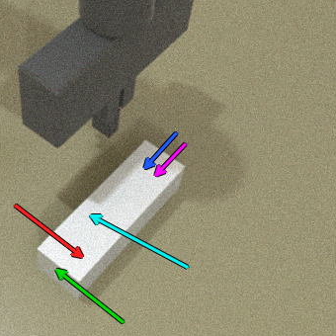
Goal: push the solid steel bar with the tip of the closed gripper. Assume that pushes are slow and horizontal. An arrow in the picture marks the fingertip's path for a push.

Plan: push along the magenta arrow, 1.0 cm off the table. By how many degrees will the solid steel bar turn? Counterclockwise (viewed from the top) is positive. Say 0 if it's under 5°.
0
